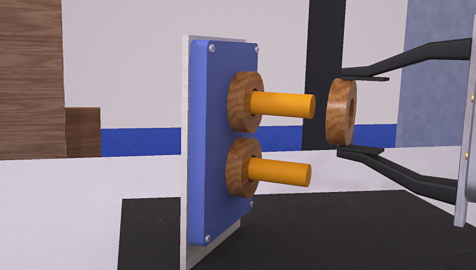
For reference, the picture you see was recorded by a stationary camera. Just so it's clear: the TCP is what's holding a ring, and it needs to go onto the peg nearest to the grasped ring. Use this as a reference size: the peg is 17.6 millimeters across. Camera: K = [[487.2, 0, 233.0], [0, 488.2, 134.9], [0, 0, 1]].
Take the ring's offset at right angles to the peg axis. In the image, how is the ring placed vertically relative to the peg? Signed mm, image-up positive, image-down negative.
-2.1 mm
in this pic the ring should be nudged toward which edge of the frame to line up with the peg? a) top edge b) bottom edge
a
